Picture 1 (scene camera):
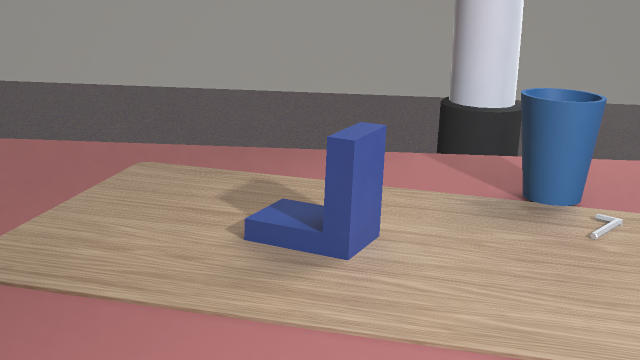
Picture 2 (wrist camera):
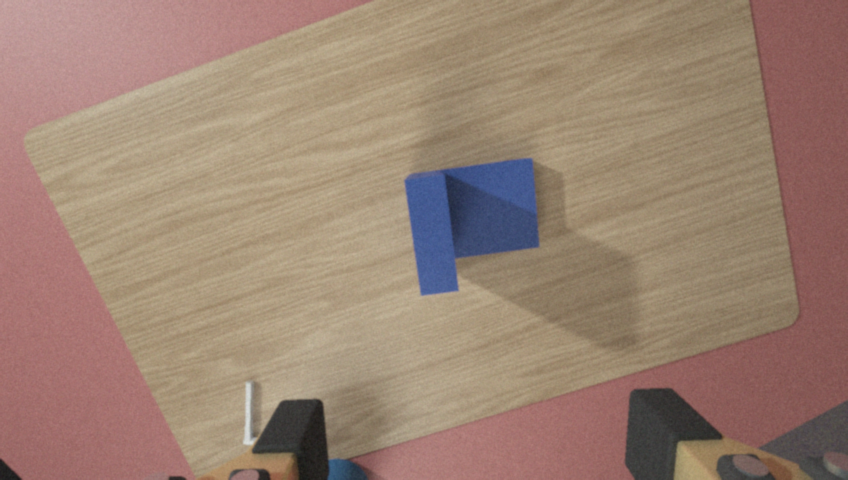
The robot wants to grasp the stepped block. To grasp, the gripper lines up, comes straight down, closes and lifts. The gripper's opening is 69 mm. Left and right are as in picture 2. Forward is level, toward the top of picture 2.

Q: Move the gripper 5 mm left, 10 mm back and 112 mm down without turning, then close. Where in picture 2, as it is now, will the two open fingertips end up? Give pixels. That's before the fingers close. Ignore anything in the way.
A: (370, 305) and (506, 301)

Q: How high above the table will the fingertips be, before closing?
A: 57 mm

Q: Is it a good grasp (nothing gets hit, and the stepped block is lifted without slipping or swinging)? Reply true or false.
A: false

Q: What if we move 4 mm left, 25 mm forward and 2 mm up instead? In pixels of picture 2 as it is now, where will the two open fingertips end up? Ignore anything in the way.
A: (298, 338) and (621, 327)

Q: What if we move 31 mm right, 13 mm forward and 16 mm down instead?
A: (455, 352) and (718, 343)

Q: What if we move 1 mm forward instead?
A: (327, 435) and (626, 425)

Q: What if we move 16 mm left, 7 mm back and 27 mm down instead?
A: (297, 397) and (527, 390)

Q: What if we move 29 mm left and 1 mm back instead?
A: (201, 440) and (498, 431)

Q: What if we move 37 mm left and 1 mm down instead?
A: (167, 434) and (462, 425)

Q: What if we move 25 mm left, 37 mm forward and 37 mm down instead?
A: (267, 246) and (495, 239)

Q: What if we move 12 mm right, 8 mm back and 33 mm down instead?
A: (392, 388) and (611, 381)
